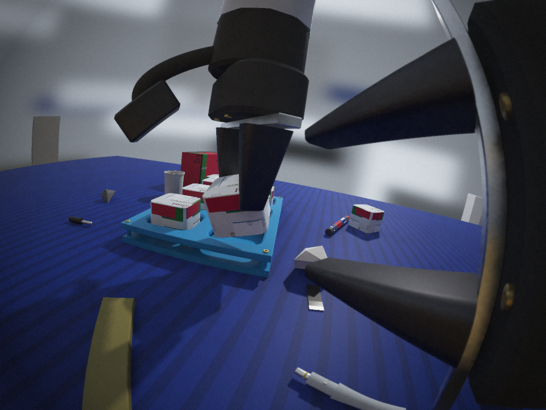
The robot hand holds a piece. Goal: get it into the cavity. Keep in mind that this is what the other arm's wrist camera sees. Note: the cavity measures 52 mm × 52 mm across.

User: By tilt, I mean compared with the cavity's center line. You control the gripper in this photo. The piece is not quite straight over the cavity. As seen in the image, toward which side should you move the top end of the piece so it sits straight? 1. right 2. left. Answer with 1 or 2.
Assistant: 1

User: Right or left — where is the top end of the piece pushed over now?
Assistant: It is pushed over to the left.

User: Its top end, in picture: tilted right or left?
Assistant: left

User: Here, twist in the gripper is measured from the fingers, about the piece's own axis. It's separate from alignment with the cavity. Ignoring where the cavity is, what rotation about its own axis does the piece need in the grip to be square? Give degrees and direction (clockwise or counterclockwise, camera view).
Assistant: 30° counterclockwise

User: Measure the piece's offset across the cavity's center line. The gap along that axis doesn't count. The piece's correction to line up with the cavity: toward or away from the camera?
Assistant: Away

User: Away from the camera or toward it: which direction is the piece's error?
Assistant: Toward the camera.

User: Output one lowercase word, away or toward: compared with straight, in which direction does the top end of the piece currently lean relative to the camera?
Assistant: toward

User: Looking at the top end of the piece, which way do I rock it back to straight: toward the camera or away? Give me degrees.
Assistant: Away from the camera, 10°

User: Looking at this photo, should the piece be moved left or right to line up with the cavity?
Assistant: It should be moved left.
